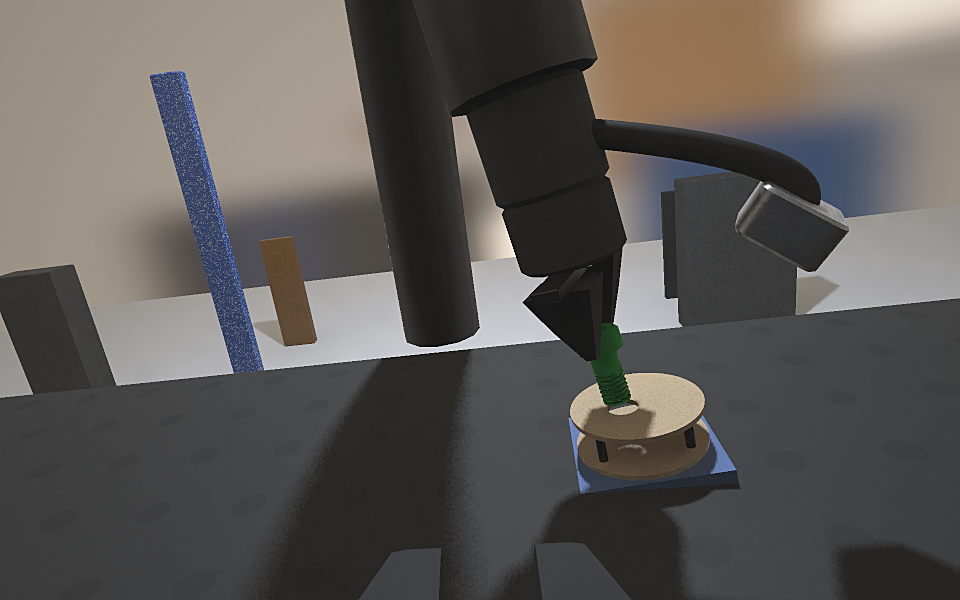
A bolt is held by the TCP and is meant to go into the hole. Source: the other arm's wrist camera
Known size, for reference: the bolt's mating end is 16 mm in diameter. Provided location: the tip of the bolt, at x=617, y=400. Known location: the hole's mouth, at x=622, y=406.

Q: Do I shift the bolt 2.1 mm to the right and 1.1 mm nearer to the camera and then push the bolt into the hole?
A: No. Tilt the bolt's rear end 7.2° to the right and 5.6° nearer to the camera, pivoting on its tip. Then make that move, and guide it straight in.
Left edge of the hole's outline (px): x=607, y=408
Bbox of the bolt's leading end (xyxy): [604, 394, 630, 406]
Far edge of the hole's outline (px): x=621, y=399
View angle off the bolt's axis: 67.2°
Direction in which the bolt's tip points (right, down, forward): [0.33, 0.93, 0.16]
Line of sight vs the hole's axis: 60.7°
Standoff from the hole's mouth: 4.0 mm
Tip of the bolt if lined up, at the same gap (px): x=621, y=400
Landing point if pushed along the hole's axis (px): x=618, y=406
